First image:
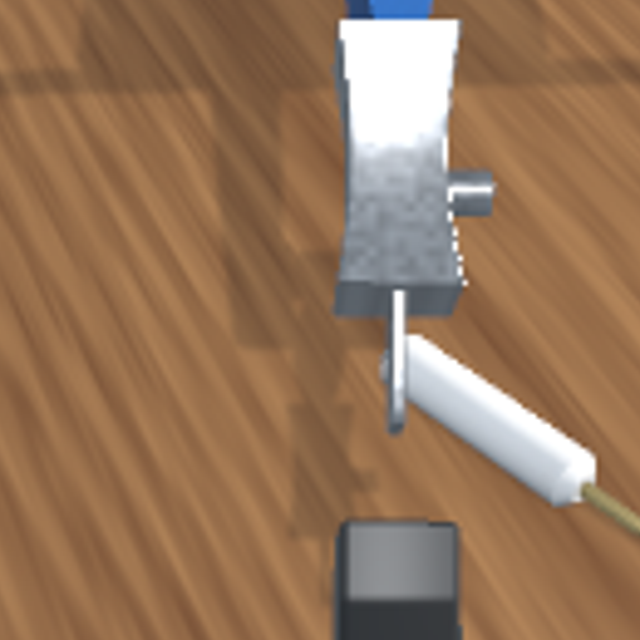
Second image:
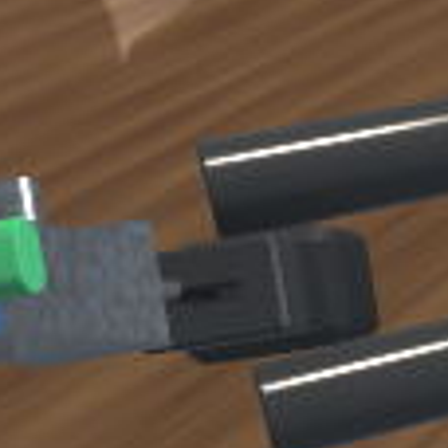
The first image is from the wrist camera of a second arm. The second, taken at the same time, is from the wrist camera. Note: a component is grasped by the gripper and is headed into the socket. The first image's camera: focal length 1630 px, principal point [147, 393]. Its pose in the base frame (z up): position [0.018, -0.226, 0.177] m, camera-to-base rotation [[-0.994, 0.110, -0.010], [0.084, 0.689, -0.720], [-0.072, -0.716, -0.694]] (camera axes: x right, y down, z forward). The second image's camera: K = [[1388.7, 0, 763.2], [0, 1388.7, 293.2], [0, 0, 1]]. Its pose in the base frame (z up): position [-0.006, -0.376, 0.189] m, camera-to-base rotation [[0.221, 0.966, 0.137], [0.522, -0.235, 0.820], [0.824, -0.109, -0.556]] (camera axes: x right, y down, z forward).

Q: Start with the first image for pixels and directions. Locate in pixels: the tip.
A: [396, 429]
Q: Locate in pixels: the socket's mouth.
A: [393, 530]
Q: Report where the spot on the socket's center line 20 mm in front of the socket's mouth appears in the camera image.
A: [392, 269]
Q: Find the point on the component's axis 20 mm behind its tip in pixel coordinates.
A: [395, 177]
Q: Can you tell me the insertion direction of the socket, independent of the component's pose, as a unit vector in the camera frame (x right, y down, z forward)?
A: [-0.03, 0.98, -0.21]
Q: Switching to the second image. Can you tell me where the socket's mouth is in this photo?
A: [206, 294]
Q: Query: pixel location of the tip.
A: [152, 293]
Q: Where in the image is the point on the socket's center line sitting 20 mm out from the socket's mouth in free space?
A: [92, 294]
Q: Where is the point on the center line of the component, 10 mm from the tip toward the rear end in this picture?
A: [91, 293]
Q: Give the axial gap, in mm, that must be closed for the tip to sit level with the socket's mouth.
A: 7.8 mm
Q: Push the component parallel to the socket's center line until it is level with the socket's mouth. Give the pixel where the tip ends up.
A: [193, 293]
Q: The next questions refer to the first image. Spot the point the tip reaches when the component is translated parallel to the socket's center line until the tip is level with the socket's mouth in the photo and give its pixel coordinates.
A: [396, 532]
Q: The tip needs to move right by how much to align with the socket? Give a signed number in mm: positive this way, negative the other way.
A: -0.2
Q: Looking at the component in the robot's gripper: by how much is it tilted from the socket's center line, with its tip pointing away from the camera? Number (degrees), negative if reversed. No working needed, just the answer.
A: 0
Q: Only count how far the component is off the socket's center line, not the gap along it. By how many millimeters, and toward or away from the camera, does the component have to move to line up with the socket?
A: 1.1 mm toward the camera.
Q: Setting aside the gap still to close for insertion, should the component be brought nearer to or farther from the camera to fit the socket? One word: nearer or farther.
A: nearer
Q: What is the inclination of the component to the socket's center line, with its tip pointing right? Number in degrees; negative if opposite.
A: 0
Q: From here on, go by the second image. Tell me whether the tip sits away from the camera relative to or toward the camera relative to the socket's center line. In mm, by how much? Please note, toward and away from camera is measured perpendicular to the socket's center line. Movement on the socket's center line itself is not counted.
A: 1.1 mm away
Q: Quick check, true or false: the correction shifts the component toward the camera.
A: True
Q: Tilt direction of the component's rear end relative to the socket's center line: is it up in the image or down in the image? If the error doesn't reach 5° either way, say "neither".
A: neither
